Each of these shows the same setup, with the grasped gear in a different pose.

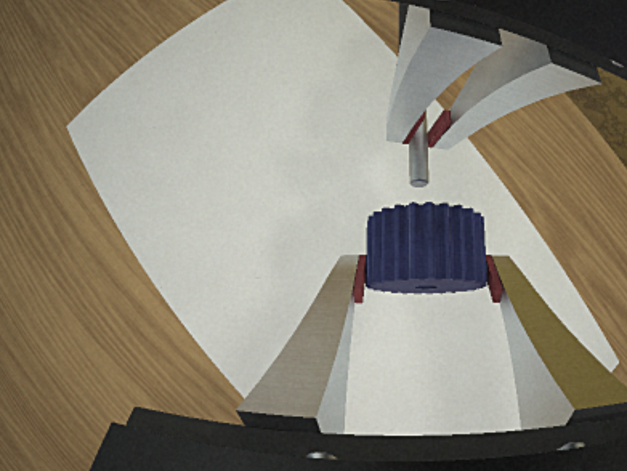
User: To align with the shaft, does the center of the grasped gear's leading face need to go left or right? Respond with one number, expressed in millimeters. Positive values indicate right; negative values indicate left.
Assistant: -2

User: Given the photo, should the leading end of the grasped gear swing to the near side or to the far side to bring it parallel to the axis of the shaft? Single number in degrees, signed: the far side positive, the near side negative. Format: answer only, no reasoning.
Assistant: 0

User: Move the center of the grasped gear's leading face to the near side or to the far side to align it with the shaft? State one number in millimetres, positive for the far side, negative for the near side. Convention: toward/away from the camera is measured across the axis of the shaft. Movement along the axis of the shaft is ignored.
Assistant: 0

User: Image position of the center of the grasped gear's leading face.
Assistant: x=425, y=221

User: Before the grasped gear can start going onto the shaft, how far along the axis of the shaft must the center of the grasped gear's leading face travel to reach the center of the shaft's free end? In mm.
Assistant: 11 mm

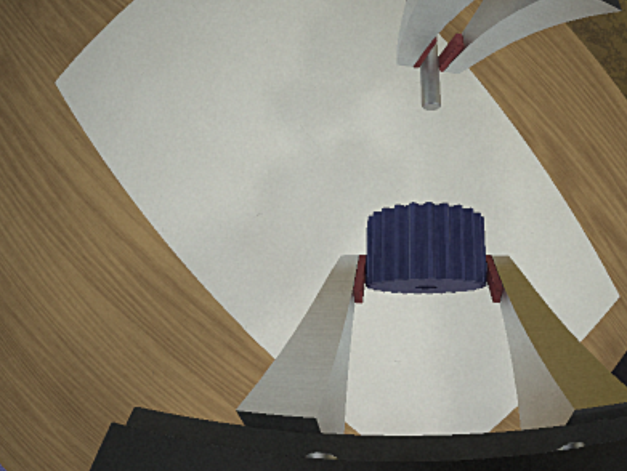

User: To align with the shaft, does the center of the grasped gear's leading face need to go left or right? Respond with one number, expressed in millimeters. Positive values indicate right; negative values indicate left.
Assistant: 3

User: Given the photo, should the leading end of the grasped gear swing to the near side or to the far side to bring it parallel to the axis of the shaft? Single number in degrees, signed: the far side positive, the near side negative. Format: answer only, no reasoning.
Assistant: -10

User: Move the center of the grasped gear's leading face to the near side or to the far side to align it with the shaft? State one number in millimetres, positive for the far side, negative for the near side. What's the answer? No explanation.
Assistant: -5

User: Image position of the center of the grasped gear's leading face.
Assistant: x=425, y=221

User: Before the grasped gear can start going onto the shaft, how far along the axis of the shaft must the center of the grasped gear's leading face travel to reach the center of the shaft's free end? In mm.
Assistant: 32 mm

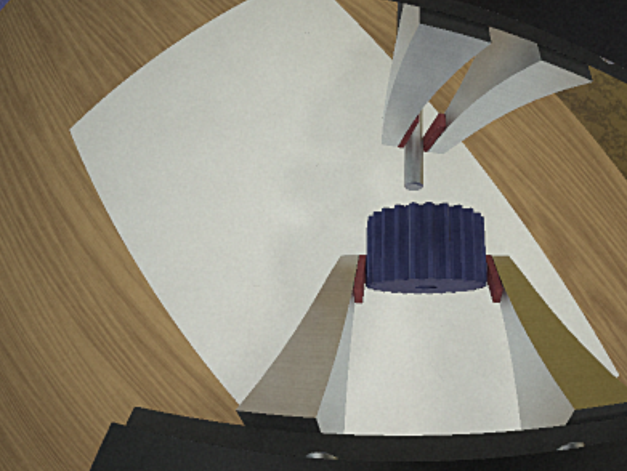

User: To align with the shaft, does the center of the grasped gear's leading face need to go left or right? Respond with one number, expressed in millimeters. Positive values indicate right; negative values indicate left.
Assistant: -3

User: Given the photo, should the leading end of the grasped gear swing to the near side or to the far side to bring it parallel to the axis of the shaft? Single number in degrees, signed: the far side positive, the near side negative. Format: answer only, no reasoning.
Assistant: 2

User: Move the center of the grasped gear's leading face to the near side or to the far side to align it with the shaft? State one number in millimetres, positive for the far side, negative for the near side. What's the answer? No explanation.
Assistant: 0

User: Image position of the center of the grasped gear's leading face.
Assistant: x=425, y=221

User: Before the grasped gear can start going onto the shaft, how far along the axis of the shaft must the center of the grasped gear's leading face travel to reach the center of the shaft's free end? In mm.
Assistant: 10 mm

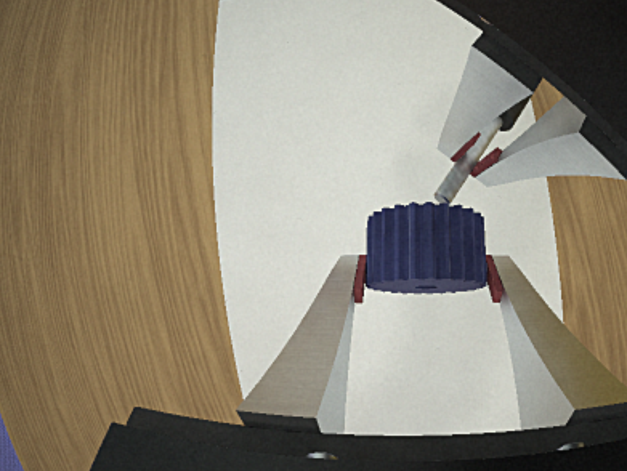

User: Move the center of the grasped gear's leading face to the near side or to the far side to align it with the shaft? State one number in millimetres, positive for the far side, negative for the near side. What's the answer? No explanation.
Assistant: 2

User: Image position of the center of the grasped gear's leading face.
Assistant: x=425, y=221

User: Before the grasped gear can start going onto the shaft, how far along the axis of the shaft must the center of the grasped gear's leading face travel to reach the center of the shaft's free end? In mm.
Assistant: 9 mm

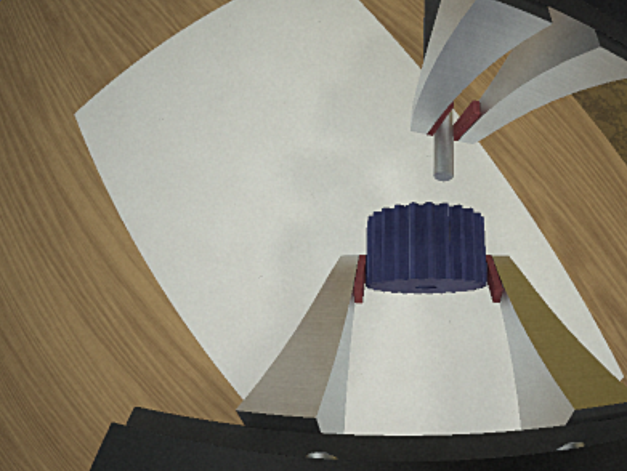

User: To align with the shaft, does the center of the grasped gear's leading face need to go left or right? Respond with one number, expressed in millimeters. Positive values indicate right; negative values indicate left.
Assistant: 5

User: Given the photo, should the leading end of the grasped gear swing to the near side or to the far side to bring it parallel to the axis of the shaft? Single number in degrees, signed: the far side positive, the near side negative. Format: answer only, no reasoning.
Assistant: 1

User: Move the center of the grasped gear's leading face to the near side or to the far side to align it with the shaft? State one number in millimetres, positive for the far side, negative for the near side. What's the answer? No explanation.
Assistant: -7

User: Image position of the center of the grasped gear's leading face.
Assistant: x=425, y=221

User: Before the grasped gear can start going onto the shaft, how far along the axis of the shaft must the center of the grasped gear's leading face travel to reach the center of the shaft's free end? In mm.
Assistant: 10 mm

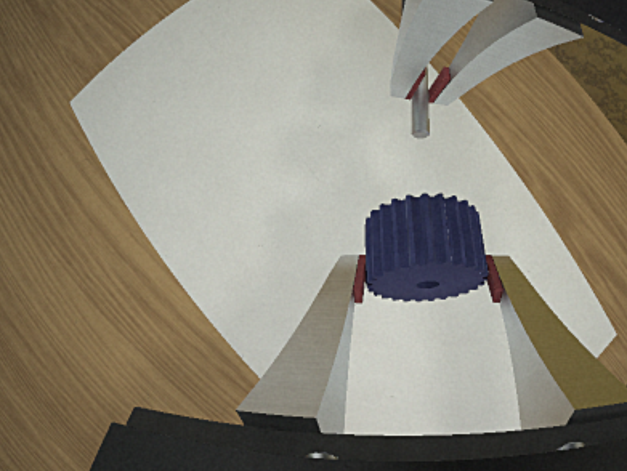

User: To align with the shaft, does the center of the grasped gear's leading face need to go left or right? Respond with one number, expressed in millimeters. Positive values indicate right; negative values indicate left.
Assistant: 0

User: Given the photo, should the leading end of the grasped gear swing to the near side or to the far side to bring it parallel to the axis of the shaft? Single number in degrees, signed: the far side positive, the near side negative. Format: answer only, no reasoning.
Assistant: -14

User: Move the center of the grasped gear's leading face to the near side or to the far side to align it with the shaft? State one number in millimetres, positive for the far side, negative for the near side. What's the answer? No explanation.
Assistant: 1

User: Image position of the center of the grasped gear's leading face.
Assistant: x=422, y=223

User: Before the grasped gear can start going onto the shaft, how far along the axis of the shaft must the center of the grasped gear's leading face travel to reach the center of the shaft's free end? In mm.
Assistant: 28 mm

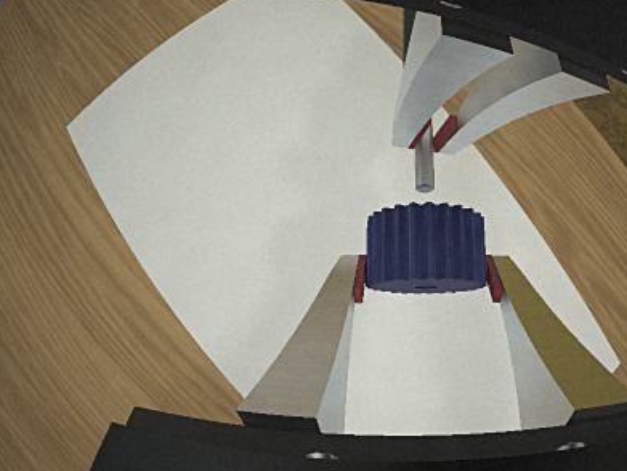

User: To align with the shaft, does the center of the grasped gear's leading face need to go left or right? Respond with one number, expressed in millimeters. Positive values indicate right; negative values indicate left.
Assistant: 0

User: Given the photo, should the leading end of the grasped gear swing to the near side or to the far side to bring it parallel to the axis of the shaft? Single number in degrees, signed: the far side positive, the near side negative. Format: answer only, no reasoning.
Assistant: 0

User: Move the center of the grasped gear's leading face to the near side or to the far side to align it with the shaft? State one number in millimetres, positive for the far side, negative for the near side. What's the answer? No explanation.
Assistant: 0

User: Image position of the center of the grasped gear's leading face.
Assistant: x=425, y=221

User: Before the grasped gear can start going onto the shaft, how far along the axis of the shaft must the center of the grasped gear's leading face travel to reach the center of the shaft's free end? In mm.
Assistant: 9 mm

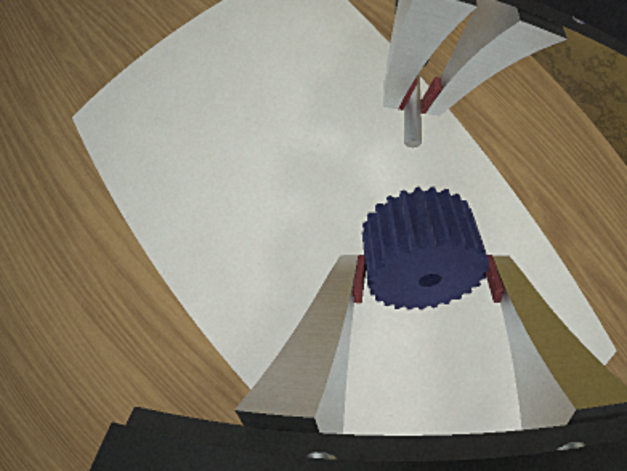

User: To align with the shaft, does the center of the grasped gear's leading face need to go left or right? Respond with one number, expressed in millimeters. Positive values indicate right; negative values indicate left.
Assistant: -1

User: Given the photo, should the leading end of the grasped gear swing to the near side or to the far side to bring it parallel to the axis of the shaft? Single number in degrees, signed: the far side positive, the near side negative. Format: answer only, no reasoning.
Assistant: -23

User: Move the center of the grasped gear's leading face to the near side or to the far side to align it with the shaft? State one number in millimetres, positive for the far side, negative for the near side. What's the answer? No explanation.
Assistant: 1

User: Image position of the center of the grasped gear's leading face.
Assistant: x=417, y=227

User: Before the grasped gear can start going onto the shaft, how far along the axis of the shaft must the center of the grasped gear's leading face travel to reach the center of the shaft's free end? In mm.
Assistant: 27 mm
